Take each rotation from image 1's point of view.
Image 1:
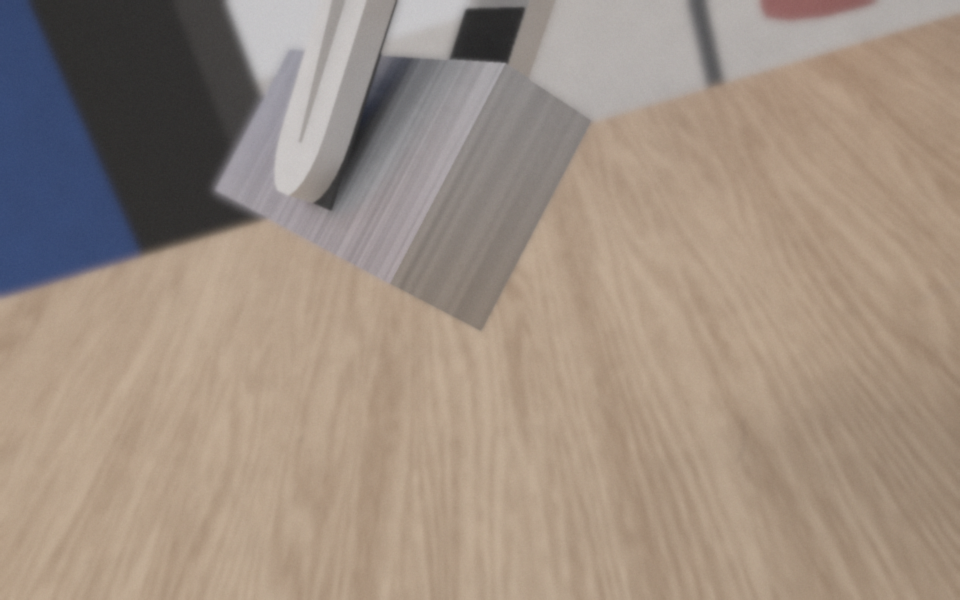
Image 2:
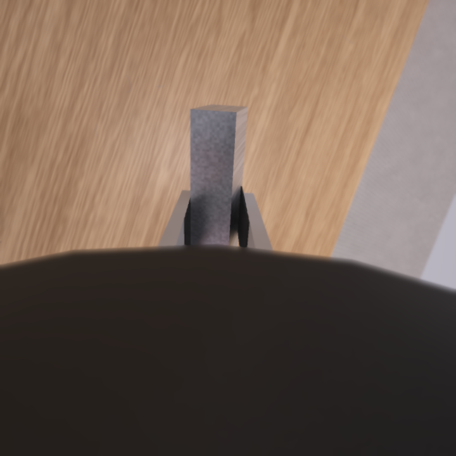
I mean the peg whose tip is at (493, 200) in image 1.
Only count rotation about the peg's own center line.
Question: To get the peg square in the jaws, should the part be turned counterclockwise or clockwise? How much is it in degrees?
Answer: Counterclockwise, 10.7 degrees
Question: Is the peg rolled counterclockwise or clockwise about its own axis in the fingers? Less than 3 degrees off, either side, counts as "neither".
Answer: Clockwise
